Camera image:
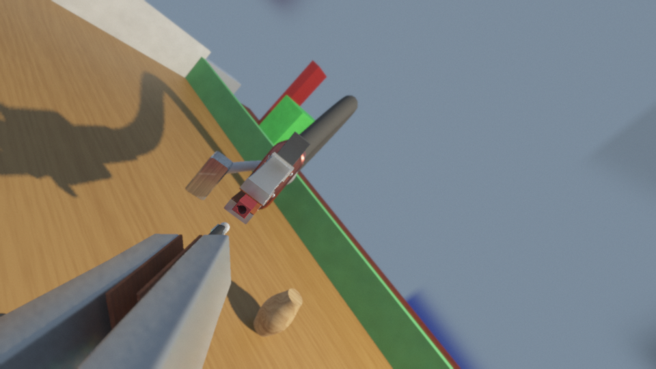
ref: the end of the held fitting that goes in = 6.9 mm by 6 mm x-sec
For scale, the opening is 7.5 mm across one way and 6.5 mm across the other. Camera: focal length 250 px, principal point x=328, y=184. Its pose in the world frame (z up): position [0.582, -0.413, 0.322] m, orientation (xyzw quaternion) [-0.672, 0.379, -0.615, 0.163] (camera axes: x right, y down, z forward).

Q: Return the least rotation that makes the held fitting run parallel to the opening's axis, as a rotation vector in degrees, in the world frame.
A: [-1, -9, 0]

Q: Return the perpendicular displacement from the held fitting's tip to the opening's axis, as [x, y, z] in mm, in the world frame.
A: [0.1, -0.4, 1.8]

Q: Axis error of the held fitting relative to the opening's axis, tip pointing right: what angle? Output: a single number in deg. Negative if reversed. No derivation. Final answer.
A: -6.1

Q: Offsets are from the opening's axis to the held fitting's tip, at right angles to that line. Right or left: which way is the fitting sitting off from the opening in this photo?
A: left

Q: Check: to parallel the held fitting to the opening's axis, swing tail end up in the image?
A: No

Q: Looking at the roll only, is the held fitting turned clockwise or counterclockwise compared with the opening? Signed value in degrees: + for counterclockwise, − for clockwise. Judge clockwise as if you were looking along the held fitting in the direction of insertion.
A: 17.9

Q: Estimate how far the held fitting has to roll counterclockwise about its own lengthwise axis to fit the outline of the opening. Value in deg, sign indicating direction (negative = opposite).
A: -17.9

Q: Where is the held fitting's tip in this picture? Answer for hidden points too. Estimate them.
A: x=224, y=227

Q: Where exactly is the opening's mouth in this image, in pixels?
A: x=241, y=209

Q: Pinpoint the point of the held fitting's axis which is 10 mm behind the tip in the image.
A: x=219, y=231

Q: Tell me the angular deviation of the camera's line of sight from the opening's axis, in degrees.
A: 24.1°

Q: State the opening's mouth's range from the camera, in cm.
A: 18.5 cm

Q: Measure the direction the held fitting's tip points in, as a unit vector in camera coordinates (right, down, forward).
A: [-0.15, -0.09, 0.98]

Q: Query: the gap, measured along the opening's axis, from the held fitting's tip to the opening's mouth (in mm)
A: 29.6 mm

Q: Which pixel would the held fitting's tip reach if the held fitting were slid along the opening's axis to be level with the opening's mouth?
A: x=239, y=211
